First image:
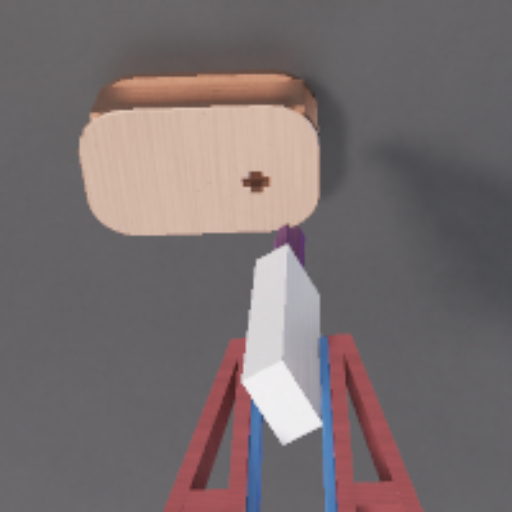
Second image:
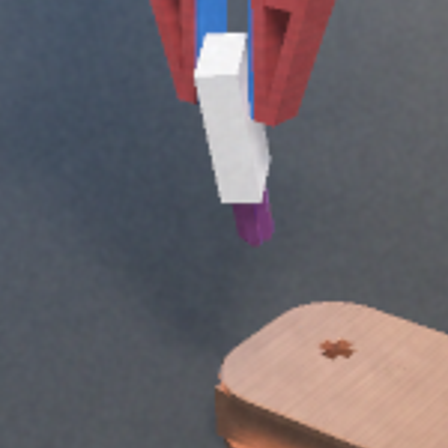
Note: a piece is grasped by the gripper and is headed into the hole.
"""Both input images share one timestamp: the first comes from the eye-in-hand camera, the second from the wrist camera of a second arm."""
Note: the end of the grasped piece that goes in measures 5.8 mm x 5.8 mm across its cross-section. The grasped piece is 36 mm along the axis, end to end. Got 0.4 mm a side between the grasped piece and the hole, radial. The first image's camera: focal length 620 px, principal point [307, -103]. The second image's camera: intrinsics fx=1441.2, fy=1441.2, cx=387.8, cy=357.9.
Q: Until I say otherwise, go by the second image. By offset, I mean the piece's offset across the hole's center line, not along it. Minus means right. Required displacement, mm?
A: -13.6 mm
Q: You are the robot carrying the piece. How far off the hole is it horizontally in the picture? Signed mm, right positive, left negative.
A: -13.6 mm
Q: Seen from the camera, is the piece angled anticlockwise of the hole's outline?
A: Yes
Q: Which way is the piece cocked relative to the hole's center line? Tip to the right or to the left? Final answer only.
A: Right
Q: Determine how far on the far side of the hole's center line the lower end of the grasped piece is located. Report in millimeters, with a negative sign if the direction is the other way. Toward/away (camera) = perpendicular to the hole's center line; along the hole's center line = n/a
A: -4.2
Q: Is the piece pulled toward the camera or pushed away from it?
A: pulled
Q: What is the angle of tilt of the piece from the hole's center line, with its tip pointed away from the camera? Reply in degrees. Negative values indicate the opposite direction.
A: 12
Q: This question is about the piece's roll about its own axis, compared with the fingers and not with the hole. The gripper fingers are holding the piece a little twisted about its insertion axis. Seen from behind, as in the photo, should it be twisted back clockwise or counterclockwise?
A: Clockwise
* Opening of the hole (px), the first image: [256, 183]
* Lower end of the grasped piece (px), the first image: [290, 233]
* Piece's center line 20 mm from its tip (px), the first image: [286, 311]
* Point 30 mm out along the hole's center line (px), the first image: [248, 301]
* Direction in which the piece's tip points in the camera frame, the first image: [0.00, -0.11, 0.99]
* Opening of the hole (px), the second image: [336, 348]
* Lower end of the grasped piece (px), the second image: [257, 238]
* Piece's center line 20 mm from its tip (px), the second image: [238, 142]
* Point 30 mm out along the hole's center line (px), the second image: [337, 199]
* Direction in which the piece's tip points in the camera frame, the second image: [0.09, 0.71, 0.70]
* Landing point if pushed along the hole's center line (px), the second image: [261, 361]
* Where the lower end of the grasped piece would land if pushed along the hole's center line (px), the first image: [290, 144]
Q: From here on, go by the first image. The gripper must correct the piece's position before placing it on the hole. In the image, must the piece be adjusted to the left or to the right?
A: To the left
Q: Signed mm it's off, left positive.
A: -7.7 mm
